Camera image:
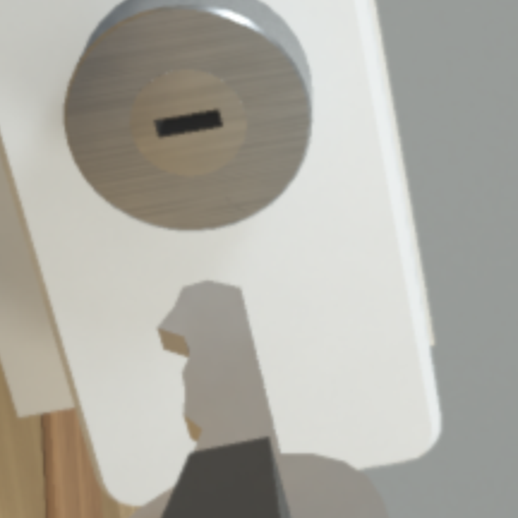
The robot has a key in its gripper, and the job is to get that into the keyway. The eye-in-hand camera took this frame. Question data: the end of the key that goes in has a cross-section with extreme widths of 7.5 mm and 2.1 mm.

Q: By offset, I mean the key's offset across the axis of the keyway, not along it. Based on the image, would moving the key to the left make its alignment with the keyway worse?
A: No
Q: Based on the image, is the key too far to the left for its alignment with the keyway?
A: No
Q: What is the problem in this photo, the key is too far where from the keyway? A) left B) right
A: B
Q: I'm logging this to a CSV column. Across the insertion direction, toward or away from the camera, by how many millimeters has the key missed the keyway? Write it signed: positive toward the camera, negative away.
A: 2.2
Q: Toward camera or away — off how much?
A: 2.2 mm toward the camera.
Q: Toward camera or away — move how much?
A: 2.2 mm away from the camera.
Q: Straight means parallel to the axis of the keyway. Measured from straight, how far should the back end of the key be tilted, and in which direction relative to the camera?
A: 5°, away from the camera
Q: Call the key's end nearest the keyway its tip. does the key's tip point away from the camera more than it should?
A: yes
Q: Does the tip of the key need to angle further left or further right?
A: Further right
